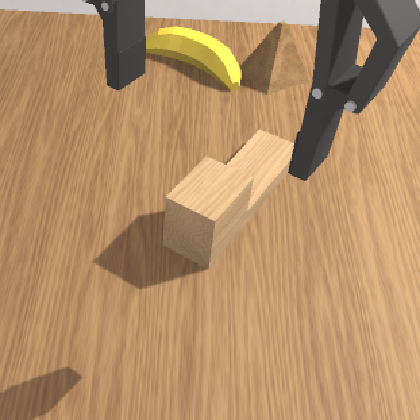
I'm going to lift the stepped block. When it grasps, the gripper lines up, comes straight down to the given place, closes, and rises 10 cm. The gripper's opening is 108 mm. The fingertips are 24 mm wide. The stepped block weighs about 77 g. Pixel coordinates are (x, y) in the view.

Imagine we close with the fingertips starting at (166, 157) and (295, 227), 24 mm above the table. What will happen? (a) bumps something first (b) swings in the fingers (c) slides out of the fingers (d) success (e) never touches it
d
